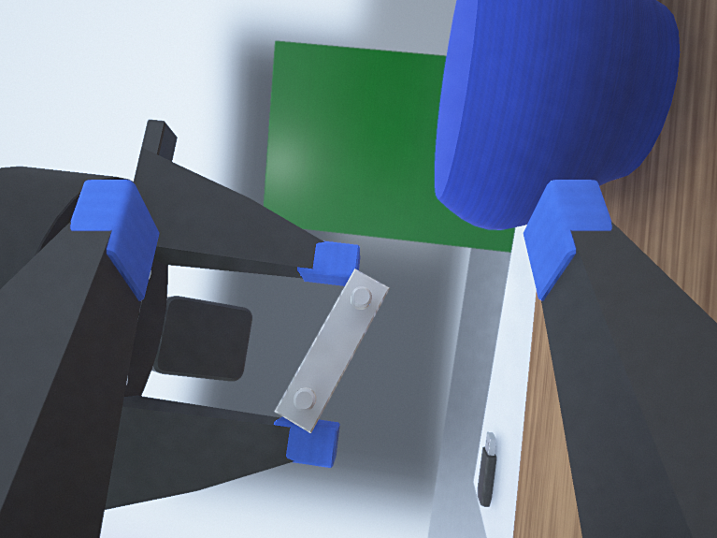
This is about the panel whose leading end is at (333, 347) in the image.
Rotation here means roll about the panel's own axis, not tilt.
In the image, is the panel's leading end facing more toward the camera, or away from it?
Toward
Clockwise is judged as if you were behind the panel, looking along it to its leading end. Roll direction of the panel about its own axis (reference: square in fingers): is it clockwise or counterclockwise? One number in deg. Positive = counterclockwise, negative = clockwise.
+22.0
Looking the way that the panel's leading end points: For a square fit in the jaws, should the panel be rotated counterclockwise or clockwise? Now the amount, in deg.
Clockwise, 22.0°
